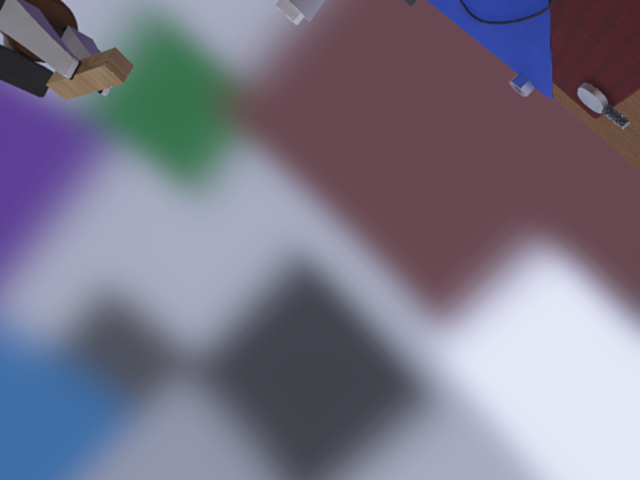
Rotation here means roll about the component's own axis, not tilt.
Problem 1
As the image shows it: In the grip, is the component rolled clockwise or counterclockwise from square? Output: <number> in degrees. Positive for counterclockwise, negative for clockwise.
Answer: -18
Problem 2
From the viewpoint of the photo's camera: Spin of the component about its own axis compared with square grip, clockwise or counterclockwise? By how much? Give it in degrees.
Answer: 18° clockwise
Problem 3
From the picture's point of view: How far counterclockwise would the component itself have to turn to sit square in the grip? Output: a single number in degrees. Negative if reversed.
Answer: 18
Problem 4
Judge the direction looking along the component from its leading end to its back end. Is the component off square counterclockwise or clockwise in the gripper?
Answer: Clockwise
